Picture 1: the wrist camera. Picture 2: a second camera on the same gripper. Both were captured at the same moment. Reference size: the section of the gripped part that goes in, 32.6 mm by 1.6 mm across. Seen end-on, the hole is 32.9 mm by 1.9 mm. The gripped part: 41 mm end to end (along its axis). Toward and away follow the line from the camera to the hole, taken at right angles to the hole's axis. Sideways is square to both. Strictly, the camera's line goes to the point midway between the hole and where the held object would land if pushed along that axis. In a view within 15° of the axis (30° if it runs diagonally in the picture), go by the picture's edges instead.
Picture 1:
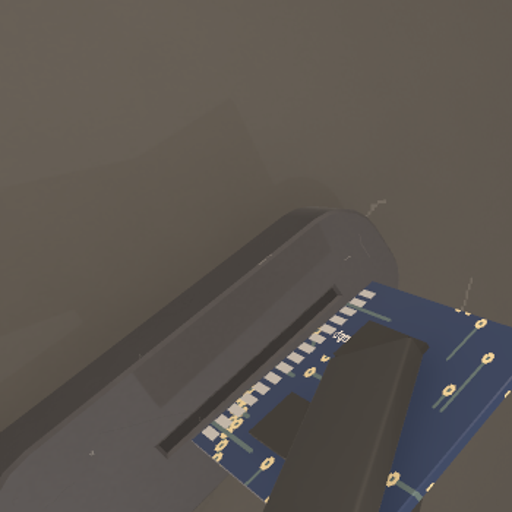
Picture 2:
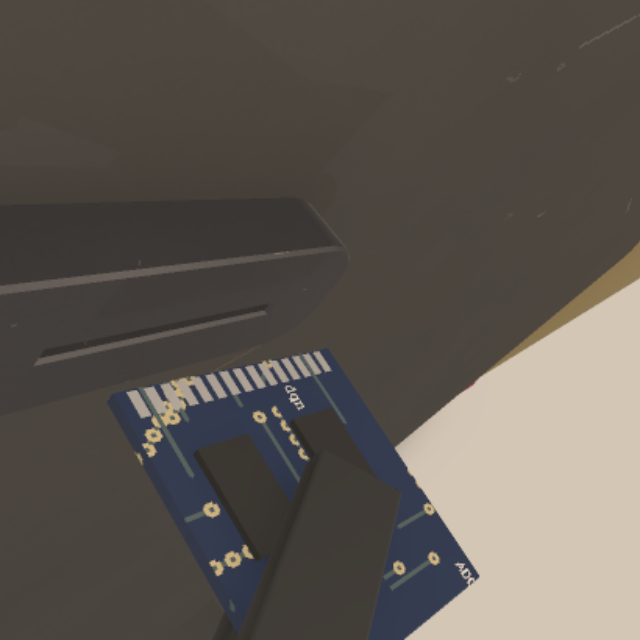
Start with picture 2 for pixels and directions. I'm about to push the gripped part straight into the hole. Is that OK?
Not yet. Tilt the gripped part's rear end 4° right, pivoting on its leading end. Shift the gripped part 3 mm left. Then push it straight in.
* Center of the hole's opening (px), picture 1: (259, 363)
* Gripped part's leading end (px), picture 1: (293, 356)
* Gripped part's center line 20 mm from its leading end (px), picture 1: (364, 393)
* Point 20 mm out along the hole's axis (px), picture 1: (329, 388)
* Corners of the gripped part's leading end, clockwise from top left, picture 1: (190, 439), (371, 280), (376, 287), (197, 446)
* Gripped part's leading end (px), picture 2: (233, 369)
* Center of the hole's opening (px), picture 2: (174, 328)
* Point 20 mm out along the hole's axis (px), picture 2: (262, 446)
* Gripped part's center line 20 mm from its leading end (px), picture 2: (312, 496)
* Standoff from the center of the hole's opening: 9 mm
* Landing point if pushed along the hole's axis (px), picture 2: (193, 317)
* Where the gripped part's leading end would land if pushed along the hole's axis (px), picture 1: (262, 346)
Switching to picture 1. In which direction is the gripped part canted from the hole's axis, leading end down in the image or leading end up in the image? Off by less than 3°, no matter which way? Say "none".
Up
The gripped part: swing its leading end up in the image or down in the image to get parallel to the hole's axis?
Down
